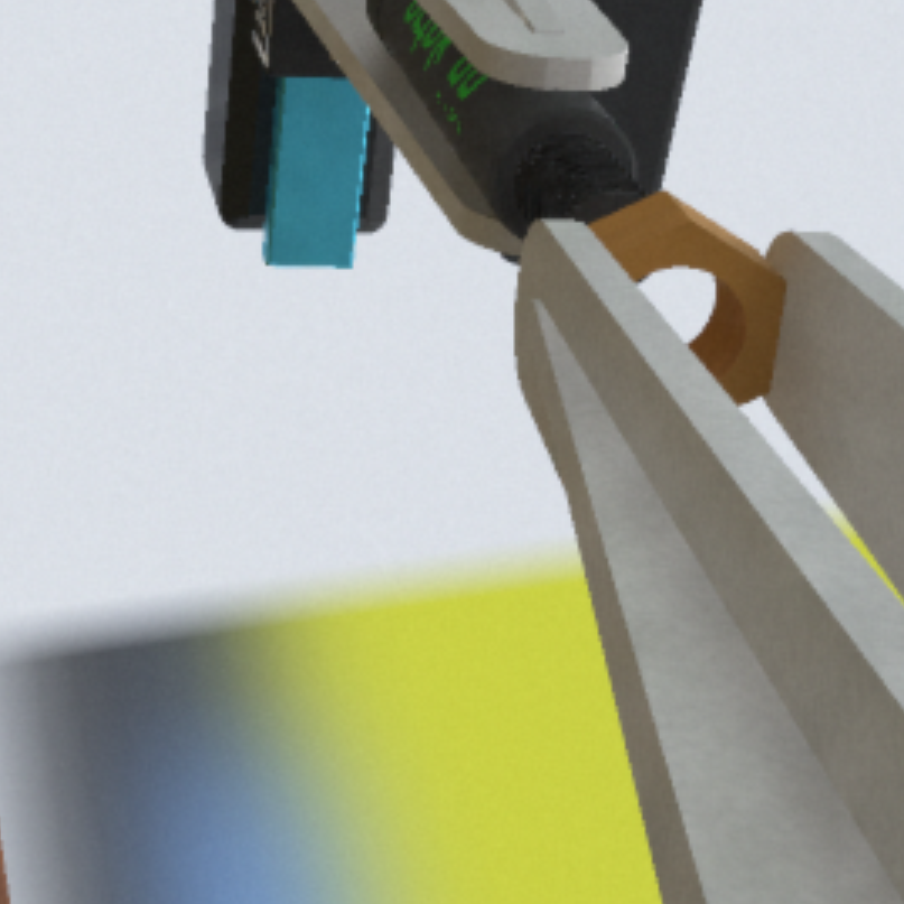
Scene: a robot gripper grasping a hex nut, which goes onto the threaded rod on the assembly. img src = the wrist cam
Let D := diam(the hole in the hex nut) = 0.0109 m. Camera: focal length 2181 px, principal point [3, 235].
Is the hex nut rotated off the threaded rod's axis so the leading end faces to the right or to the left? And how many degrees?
Right, 2.9°

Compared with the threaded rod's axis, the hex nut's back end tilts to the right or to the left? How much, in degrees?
Left, 2.9°

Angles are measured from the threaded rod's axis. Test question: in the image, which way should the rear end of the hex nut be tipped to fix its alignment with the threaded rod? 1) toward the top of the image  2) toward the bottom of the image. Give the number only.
2

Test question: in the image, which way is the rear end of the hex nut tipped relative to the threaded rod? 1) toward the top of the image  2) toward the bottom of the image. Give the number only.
1
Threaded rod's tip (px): [612, 243]
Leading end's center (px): [648, 296]
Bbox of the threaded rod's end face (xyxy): [556, 191, 667, 294]
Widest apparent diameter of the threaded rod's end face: 114 px
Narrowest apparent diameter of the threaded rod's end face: 99 px
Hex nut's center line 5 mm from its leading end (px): [664, 317]
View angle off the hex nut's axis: 24.3°
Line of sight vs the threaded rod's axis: 26.9°
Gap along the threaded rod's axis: 10.9 mm
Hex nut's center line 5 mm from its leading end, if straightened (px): [666, 320]
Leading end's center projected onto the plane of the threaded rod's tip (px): [611, 247]
